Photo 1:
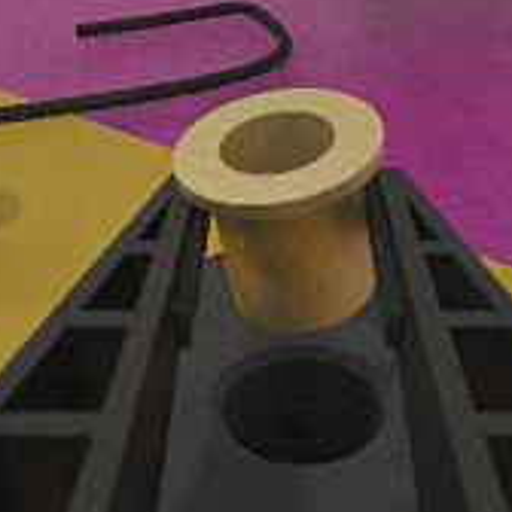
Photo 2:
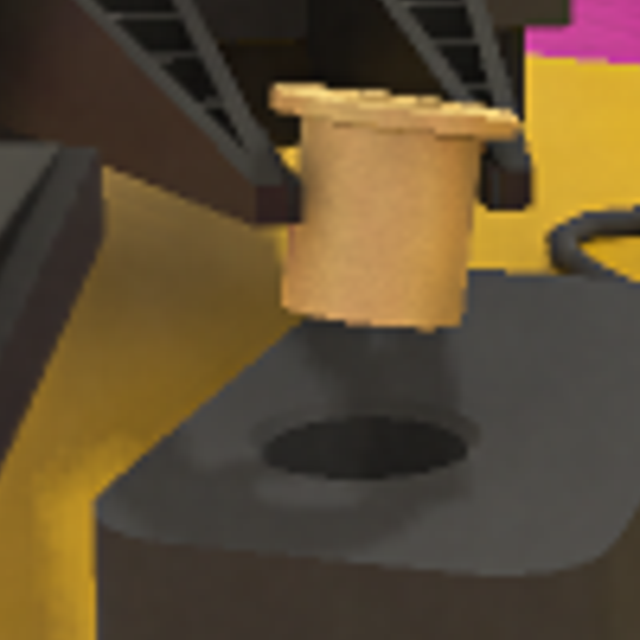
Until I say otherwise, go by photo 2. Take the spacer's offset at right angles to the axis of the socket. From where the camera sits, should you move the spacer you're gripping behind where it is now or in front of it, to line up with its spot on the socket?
Behind
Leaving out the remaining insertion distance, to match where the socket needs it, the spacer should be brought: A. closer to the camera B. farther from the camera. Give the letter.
B
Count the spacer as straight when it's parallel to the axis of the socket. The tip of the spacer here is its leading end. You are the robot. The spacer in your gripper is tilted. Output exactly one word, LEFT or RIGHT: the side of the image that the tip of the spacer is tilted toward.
LEFT
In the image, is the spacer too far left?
No
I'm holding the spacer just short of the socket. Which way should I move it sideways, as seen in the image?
Left.
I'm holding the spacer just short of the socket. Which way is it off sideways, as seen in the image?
Right.
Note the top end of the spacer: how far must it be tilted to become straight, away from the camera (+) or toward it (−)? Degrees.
-10°
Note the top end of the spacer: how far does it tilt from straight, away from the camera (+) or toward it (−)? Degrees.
10°
